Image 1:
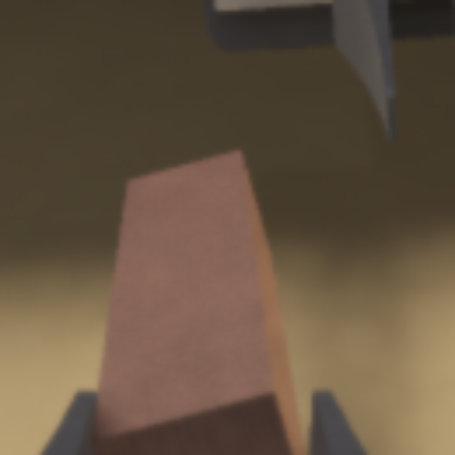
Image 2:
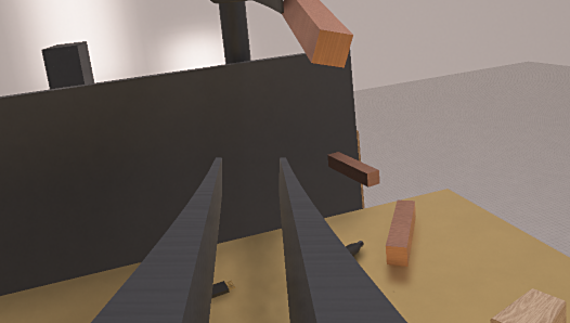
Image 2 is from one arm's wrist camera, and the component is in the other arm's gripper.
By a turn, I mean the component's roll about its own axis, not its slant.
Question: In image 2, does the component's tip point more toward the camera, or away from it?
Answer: Toward

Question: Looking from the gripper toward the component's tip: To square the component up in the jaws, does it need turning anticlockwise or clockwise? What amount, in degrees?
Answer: 16° clockwise

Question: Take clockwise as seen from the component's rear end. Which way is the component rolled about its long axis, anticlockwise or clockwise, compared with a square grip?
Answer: Anticlockwise
